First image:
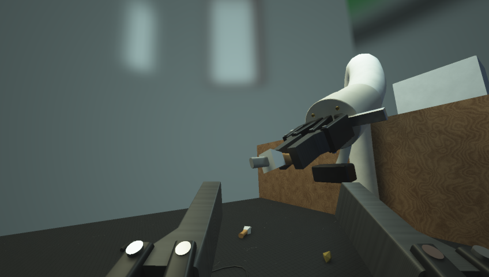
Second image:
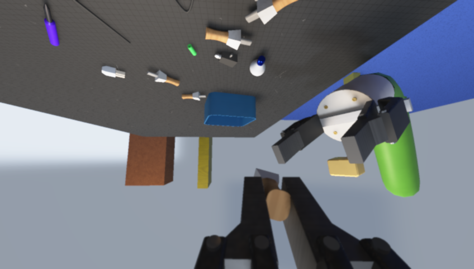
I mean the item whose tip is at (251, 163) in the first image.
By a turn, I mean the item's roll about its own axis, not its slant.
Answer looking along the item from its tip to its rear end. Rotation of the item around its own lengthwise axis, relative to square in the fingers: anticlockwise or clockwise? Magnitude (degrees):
Anticlockwise, 15.2°
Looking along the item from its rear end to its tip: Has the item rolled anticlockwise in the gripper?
No
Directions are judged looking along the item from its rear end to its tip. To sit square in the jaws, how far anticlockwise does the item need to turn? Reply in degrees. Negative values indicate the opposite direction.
+15.2
